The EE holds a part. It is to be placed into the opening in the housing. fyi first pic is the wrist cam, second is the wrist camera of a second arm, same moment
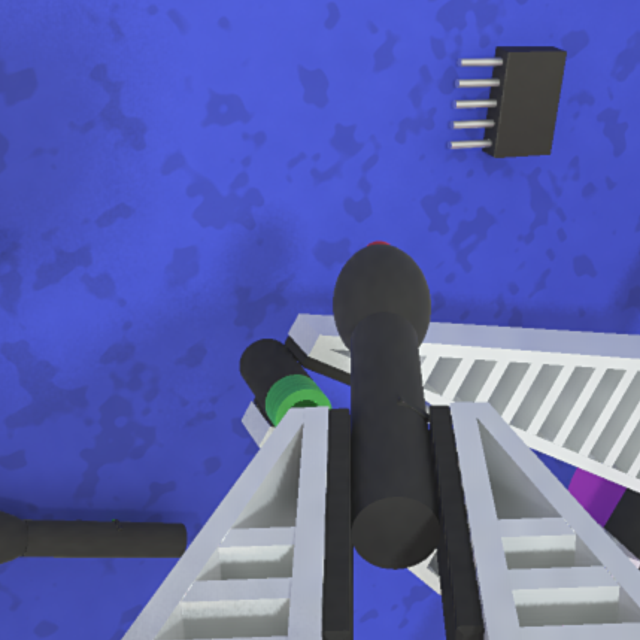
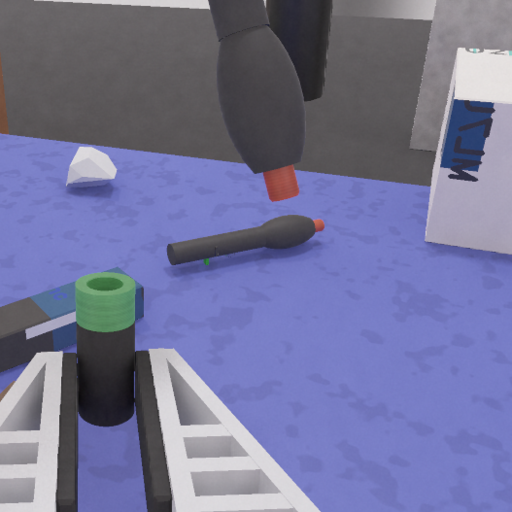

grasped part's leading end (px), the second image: [285, 198]
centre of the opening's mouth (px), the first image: [304, 416]
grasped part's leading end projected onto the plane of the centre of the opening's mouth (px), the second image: [279, 262]
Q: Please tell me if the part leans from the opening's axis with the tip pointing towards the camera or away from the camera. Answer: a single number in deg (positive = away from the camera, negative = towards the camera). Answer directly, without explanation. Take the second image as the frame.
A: -12
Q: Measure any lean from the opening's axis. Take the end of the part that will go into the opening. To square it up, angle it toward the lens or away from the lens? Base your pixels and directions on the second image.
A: Away from the lens
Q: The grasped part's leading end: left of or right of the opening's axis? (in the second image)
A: right
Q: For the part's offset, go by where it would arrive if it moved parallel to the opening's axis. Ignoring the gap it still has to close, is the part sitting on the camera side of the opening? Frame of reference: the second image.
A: No
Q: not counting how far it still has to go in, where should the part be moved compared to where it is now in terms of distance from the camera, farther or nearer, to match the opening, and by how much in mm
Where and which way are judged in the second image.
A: nearer, 12.6 mm
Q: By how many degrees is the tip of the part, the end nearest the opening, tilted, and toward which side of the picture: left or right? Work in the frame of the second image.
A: 17° to the right
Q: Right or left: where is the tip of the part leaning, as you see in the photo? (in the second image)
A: right
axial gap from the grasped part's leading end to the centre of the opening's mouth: 11.4 mm
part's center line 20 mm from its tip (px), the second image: [255, 79]
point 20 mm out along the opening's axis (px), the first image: [345, 471]
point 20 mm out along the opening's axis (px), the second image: [104, 160]
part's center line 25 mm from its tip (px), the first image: [383, 332]
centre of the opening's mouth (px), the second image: [105, 283]
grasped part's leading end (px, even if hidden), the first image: [378, 255]
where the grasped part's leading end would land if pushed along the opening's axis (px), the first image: [352, 234]
